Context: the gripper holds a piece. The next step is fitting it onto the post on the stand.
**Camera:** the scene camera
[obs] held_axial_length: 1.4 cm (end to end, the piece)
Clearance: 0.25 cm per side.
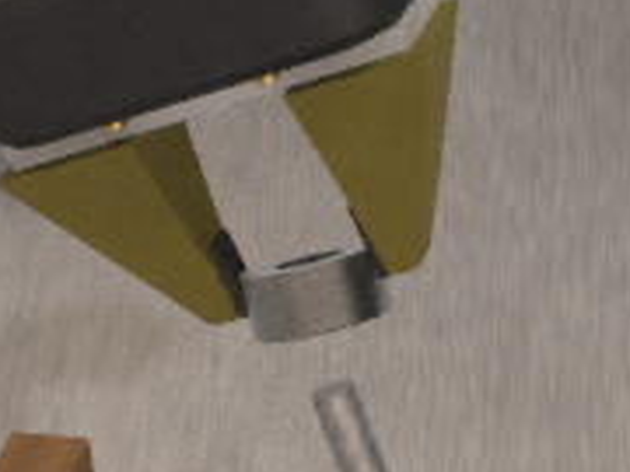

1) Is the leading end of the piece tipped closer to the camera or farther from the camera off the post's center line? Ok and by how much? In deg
Closer, 8 degrees

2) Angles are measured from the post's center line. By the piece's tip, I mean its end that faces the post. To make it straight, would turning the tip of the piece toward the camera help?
No

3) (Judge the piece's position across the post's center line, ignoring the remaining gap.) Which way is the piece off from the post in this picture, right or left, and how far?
Right, 4 mm

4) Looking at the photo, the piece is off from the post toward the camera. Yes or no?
Yes

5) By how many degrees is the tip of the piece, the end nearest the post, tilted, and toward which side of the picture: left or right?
6° to the left

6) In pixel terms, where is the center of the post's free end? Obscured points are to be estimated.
(332, 389)

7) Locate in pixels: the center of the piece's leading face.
(325, 324)

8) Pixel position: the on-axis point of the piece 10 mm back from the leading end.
(313, 277)

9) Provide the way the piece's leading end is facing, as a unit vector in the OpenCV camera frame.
[0.23, 0.95, 0.22]

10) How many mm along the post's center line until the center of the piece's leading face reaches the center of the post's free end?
17 mm

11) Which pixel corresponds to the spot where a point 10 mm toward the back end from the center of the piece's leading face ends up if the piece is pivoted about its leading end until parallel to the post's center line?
(308, 280)

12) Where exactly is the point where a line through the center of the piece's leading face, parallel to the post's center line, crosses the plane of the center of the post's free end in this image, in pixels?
(354, 398)
